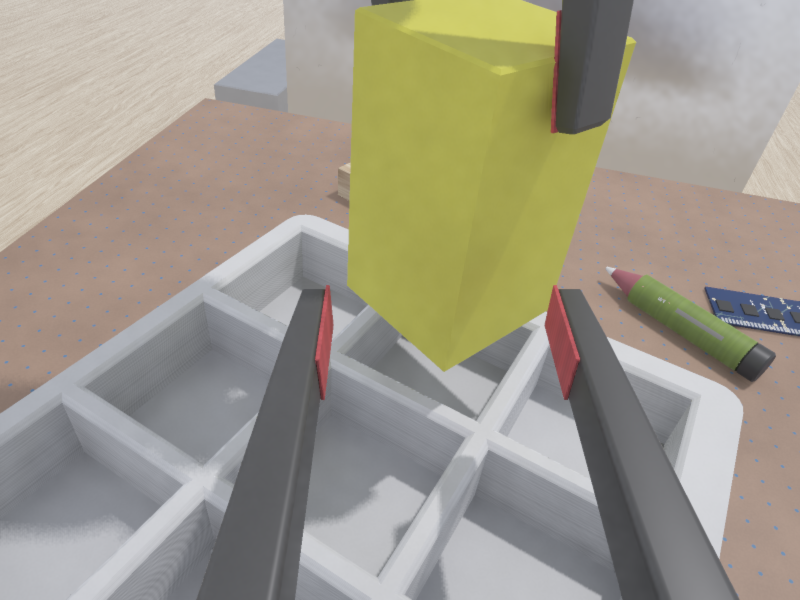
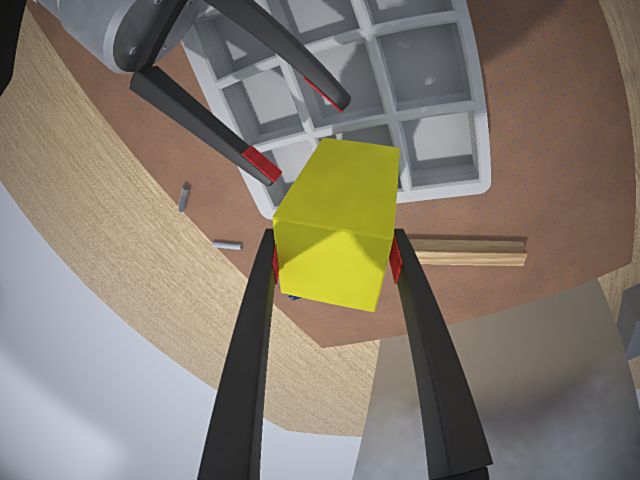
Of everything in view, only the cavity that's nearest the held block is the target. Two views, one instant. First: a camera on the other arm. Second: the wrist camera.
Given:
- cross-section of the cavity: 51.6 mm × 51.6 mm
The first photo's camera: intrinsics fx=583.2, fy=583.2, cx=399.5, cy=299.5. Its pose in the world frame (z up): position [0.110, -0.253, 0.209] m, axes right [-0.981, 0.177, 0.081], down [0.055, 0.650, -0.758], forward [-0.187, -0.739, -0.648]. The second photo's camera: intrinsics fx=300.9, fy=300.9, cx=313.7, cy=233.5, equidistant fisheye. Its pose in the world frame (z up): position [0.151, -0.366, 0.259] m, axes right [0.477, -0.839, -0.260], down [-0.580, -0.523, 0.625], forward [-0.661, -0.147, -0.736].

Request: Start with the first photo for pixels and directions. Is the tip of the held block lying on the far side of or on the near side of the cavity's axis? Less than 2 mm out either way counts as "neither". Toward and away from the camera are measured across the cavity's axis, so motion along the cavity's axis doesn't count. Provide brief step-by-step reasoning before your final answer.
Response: The first photo: leading end at x=447, y=299, cavity at x=443, y=338
The second photo: leading end at x=358, y=175, cavity at x=360, y=164
Let g be the gap along the axis, d the offset away from the first photo's camera, and s the offset to the right in the first photo
s ≈ -1.0 mm
In the first photo it looks 13.4 mm out along the axis: 0.73 g + 0.69 d = 13.4
In the second photo it looks 0.4 mm across the axis (right is positive): 0.77 d - 0.64 s = 0.4
Solving: g = 18.7 mm, d = -0.3 mm
=> neither

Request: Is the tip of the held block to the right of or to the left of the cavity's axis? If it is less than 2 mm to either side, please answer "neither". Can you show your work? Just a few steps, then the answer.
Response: Leading end at x=447, y=299, cavity at x=443, y=338
Gap along the axis ≈ 18.8 mm
Pushed straight in, it lands at x=440, y=338
Its miss has a component of 2.9 px left
Scale that way ≈ 2.74 px/mm
Offset = 2.9 / 2.74 = 1.1 mm
=> neither

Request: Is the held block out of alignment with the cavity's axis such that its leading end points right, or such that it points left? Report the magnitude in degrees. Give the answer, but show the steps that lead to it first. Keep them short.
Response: Leading end at x=447, y=299
50 mm back along its center line: x=469, y=168
If it were straight, that would be at x=469, y=168
The difference has a component of 0.0 px right
At about 3.46 px/mm, that's 0.0 / 3.46 = 0.0 mm
Its rear end leans asin(0.0 / 50) = 0° that way
=> 0°

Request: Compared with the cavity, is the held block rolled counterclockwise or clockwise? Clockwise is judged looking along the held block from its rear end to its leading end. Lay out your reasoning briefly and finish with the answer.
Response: Across its leading end, its midline runs from x=403, y=264 to x=497, y=339
Matched to the cavity, that would run from x=388, y=274 to x=510, y=327
So it's rolled about 20° clockwise
=> clockwise
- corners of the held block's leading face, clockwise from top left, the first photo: x=350, y=288, x=449, y=244, x=544, y=311, x=443, y=371
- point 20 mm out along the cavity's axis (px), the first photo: x=450, y=296
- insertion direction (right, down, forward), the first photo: [-0.08, 0.76, 0.65]
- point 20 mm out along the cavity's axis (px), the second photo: x=356, y=177
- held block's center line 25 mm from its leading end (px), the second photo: x=352, y=194
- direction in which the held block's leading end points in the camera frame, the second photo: [0.26, -0.62, 0.74]
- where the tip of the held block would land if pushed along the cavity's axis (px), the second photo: x=361, y=163
